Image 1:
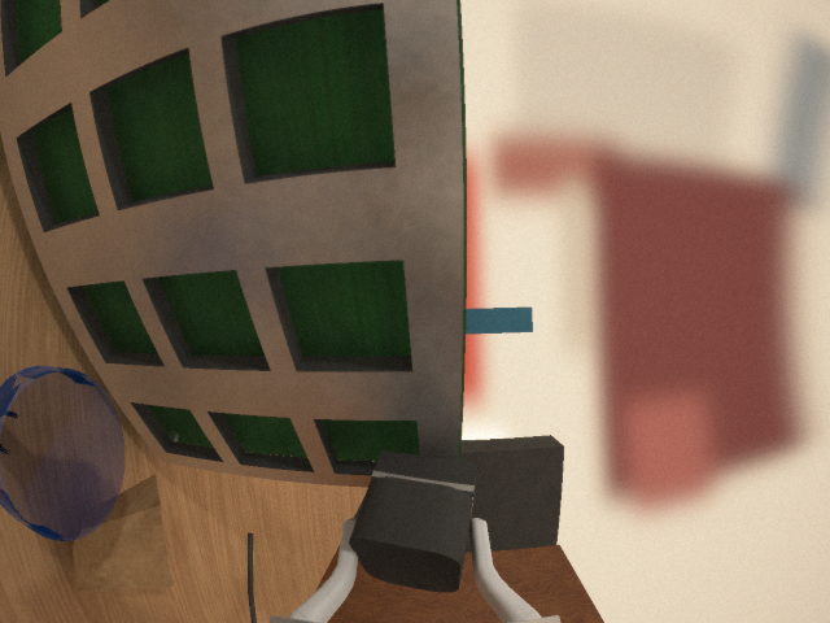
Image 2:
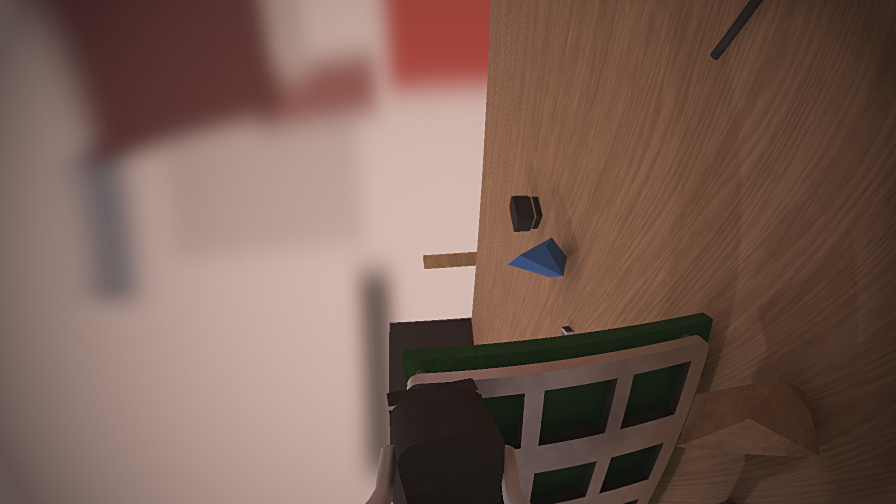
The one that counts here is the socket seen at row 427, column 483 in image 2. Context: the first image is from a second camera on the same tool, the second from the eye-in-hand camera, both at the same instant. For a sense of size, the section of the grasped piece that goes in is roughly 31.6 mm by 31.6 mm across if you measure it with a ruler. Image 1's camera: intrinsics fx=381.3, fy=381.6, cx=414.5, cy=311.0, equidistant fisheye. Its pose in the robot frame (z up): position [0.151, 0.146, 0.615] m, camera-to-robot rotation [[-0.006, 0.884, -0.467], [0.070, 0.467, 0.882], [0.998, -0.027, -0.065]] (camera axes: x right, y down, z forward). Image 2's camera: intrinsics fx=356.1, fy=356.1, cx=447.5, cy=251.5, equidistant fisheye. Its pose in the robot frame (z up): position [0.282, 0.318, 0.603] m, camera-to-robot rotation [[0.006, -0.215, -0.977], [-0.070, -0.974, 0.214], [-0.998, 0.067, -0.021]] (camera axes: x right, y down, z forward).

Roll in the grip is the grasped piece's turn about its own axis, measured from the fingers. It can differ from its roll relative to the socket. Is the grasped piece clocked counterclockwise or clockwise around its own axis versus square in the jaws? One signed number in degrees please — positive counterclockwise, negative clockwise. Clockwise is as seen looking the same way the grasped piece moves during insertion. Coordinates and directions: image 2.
+4
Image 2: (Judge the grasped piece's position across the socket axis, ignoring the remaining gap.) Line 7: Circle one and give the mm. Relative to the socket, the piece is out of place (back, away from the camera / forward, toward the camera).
Forward, toward the camera, 13.1 mm
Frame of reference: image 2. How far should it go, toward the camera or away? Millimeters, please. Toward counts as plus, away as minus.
-13.1 mm
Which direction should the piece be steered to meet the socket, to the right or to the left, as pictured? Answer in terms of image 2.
It should be steered to the right.
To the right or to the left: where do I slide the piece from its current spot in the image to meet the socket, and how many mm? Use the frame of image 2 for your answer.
To the right, 19.5 mm
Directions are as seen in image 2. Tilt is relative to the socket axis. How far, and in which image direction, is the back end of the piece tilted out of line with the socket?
11° to the right
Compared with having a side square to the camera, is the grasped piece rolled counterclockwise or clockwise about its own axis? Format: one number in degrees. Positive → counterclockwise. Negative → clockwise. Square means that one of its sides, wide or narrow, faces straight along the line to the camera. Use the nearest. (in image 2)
-7
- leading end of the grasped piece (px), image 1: (430, 480)
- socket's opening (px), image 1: (371, 450)
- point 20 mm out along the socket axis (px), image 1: (364, 502)
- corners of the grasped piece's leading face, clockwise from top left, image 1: (384, 450), (475, 462), (471, 504), (394, 493)
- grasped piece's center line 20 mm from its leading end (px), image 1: (418, 530)
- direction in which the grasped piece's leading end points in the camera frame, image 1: [0.23, -0.56, 0.80]
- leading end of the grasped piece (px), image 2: (433, 415)
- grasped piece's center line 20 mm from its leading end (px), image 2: (444, 451)
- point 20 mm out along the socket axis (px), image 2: (490, 462)
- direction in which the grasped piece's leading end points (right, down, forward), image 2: [-0.23, -0.25, 0.94]
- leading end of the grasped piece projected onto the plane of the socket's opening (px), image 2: (433, 409)
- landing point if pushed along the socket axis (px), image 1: (431, 470)
